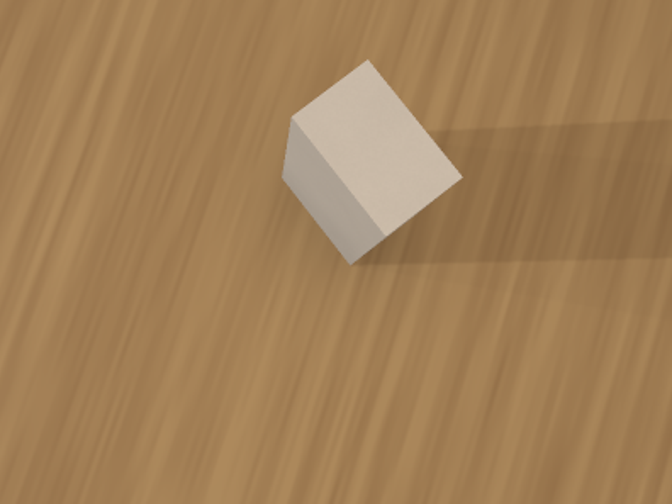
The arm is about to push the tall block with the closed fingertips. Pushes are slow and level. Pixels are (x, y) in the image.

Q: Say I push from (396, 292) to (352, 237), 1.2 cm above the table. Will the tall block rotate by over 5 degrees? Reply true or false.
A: true
